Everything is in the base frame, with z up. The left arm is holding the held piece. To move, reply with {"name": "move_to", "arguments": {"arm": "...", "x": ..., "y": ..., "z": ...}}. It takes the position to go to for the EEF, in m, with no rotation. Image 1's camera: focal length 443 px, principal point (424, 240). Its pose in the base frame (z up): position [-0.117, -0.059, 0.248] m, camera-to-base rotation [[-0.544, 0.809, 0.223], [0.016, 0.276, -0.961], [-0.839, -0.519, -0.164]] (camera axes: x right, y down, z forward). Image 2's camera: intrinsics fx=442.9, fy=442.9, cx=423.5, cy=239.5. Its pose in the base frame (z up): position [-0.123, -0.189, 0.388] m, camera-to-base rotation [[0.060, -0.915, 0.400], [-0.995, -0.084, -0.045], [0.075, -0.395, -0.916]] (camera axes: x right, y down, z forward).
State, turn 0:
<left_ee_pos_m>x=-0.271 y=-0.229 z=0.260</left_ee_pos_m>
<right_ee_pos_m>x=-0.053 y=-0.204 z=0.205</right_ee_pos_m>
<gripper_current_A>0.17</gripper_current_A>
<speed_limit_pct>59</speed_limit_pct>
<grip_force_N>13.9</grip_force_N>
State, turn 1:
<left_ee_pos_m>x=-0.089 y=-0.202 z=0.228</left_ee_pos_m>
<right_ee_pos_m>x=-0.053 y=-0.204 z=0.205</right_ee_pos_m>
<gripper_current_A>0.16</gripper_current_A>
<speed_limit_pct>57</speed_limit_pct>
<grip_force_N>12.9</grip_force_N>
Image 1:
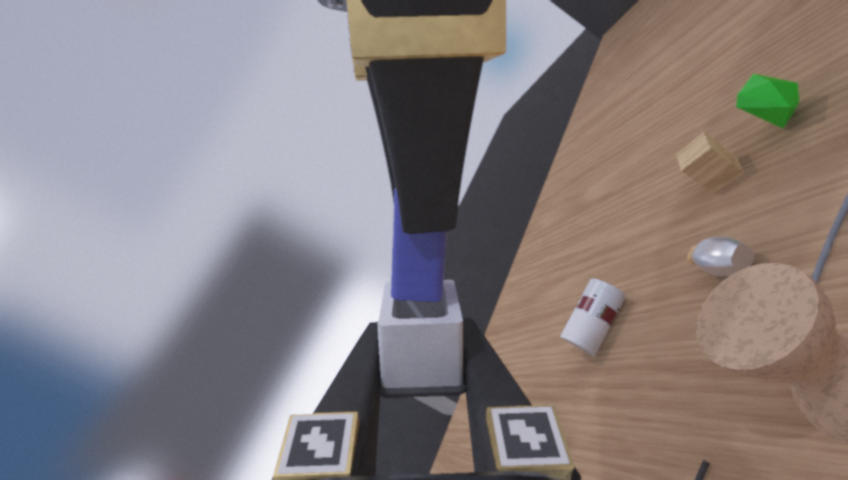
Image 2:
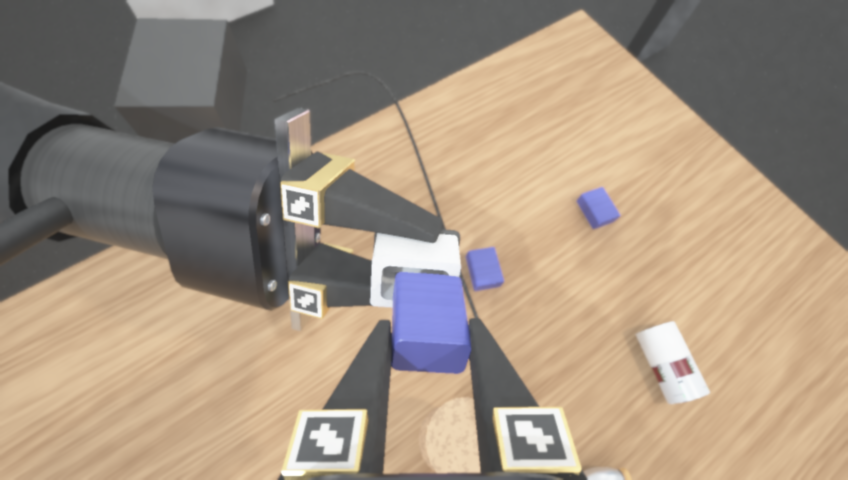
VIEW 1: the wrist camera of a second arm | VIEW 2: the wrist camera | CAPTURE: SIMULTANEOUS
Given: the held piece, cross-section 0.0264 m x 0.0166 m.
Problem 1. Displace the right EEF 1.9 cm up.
{"name": "move_to", "arguments": {"arm": "right", "x": -0.053, "y": -0.204, "z": 0.224}}
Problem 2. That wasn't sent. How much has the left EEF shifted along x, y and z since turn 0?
x=0.182 y=0.027 z=-0.032
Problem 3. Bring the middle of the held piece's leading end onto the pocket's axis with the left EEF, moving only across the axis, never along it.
{"name": "move_to", "arguments": {"arm": "left", "x": -0.089, "y": -0.197, "z": 0.228}}
